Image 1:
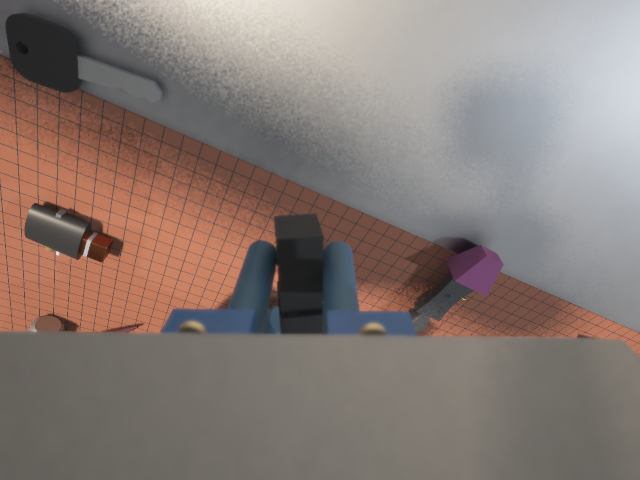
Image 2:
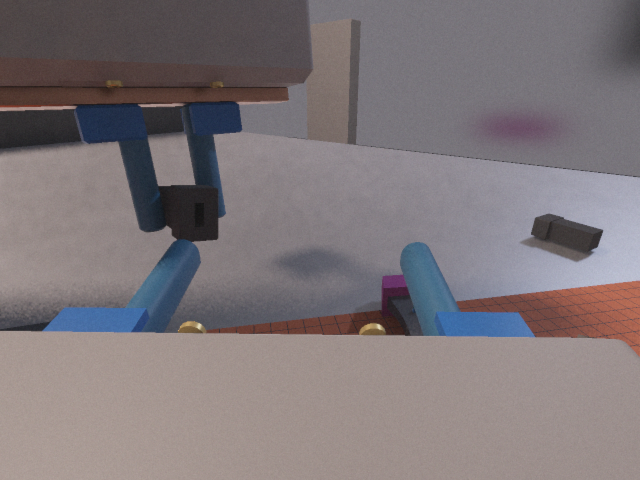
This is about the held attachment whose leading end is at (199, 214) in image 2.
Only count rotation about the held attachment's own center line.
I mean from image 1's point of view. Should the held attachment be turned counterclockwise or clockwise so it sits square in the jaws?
Clockwise
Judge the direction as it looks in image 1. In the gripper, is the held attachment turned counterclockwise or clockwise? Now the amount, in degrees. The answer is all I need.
10° counterclockwise
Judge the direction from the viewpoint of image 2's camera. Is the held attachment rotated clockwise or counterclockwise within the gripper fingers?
Clockwise
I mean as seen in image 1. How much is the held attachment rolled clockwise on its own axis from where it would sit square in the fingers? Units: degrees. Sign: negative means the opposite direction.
-10
